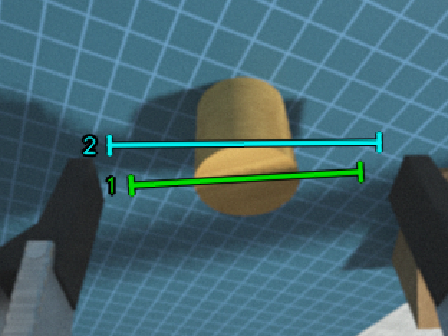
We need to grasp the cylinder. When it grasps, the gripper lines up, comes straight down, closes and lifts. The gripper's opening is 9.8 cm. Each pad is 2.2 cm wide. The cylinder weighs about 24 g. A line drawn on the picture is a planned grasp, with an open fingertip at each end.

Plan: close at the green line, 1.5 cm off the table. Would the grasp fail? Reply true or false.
true
